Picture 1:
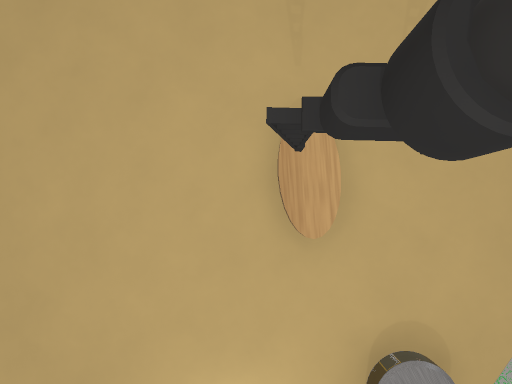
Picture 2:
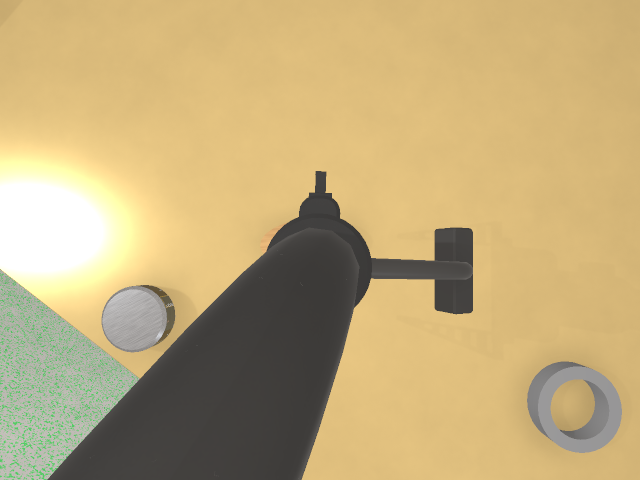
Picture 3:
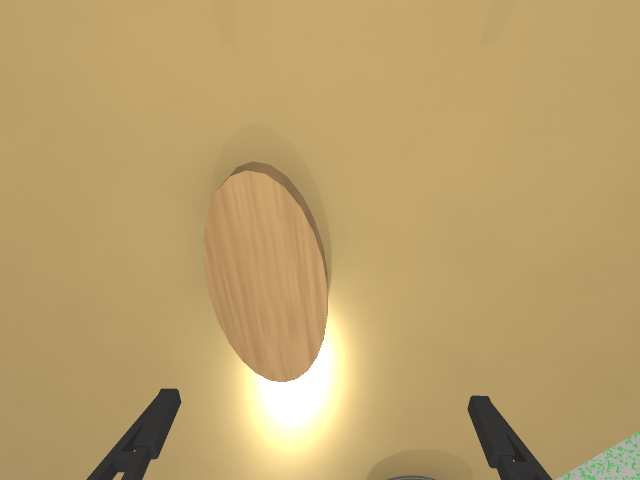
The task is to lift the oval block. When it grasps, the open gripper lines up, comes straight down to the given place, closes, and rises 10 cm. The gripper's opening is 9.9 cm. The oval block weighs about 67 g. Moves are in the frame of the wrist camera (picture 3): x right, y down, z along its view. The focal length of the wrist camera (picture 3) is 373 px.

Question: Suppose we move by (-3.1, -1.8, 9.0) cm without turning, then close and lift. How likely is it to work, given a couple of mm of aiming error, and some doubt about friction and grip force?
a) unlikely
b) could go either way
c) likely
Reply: c

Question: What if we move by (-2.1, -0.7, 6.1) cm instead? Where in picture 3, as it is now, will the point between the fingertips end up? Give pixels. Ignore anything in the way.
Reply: (281, 333)

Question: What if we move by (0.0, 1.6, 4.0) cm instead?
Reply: (322, 397)
